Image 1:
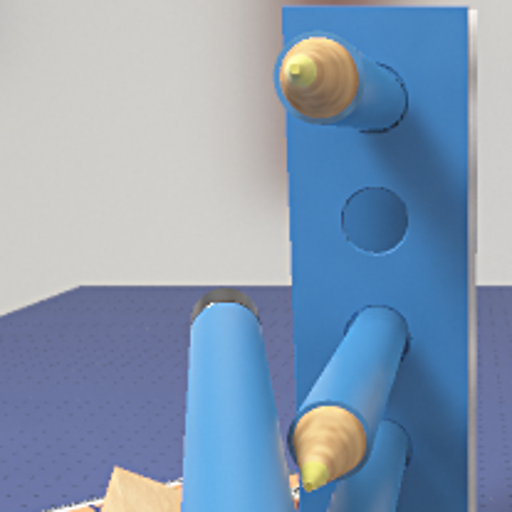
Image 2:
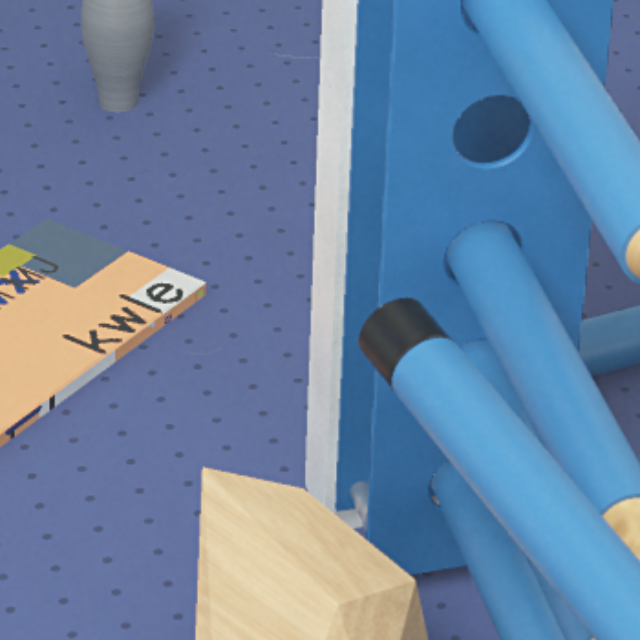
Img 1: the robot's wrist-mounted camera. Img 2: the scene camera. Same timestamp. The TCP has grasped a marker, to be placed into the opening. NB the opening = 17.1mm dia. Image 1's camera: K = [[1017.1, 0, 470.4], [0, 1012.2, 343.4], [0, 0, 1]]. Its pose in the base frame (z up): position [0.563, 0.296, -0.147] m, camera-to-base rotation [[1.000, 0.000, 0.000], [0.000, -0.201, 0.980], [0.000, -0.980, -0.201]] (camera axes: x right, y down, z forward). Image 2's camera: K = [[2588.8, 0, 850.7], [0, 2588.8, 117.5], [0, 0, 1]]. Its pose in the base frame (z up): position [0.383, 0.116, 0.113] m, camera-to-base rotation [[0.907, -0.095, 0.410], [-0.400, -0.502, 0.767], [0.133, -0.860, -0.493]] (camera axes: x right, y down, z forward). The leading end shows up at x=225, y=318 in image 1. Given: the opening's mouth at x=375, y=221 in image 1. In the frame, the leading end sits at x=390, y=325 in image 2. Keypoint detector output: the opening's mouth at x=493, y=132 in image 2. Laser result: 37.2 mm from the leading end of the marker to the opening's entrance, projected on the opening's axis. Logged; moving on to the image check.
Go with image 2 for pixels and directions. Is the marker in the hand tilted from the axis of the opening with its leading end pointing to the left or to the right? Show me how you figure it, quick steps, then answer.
Leading end at x=390, y=325
50 mm back along its center line: x=520, y=482
If it were straight, that would be at x=461, y=479
The difference has a component of 49.2 px to the right
At about 5.49 px/mm, that's 49.2 / 5.49 = 9.0 mm
Its rear end leans asin(9.0 / 50) = 10° that way, so its leading end points to the left
=> left

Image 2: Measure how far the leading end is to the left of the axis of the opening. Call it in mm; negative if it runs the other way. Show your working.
Leading end at x=390, y=325, opening at x=493, y=132
Gap along the axis ≈ 37.2 mm
Pushed straight in, it lands at x=343, y=225
Its miss has a component of 176.0 px to the left
Scale that way ≈ 4.82 px/mm
Offset = 176.0 / 4.82 = 36.5 mm
=> 36.5

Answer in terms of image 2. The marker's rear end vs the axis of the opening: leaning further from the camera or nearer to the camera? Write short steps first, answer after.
Leading end at x=390, y=325
50 mm back along its center line: x=520, y=482
If it were straight, that would be at x=461, y=479
The difference has a component of 36.6 px further from the camera
At about 3.99 px/mm, that's 36.6 / 3.99 = 9.2 mm
Its rear end leans asin(9.2 / 50) = 11° that way, so its leading end points nearer to the camera
=> further

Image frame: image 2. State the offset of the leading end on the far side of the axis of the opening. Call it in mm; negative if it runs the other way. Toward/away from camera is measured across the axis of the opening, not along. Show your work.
Leading end at x=390, y=325, opening at x=493, y=132
Gap along the axis ≈ 37.2 mm
Pushed straight in, it lands at x=343, y=225
Its miss has a component of 15.0 px further from the camera
Scale that way ≈ 3.86 px/mm
Offset = 15.0 / 3.86 = 3.9 mm
=> 3.9
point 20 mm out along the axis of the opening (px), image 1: x=367, y=228
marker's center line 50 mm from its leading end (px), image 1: x=230, y=388
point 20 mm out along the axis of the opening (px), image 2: x=521, y=181
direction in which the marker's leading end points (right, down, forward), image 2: [-0.59, -0.54, 0.60]
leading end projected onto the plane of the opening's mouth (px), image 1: x=258, y=294

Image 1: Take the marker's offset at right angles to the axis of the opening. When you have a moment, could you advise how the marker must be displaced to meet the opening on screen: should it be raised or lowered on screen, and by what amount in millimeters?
Raised, 19.3 mm

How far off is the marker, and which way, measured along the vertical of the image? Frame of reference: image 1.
19.3 mm toward the bottom
